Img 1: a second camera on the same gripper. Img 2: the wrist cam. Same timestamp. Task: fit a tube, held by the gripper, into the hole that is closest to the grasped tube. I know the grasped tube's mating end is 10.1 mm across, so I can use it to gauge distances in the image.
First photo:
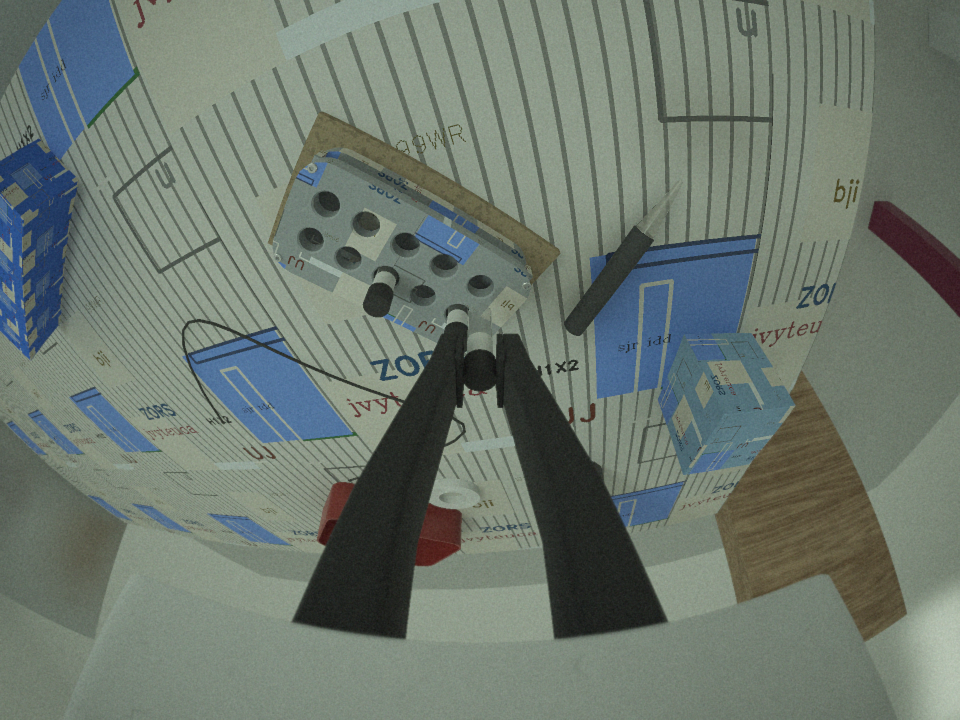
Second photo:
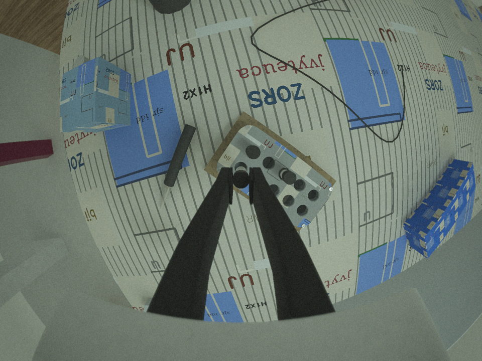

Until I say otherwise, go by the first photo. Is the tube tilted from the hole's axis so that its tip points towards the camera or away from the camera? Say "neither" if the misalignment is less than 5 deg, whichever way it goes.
neither

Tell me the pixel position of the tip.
(479, 311)

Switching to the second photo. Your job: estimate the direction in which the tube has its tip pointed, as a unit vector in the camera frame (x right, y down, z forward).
[0.00, -0.19, 0.98]

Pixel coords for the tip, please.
(241, 171)

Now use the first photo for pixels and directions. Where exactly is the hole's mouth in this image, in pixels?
(480, 287)

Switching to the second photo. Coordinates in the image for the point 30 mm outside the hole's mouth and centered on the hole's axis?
(240, 172)

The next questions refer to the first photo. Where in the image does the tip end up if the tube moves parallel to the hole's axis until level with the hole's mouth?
(479, 286)

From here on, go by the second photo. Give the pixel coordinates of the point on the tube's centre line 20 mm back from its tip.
(241, 175)

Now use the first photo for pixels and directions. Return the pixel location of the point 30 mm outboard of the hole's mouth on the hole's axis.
(480, 327)

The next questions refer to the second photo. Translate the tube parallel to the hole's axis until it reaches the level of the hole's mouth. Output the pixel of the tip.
(241, 168)

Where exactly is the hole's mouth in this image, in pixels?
(240, 168)

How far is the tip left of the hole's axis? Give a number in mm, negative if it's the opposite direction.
0
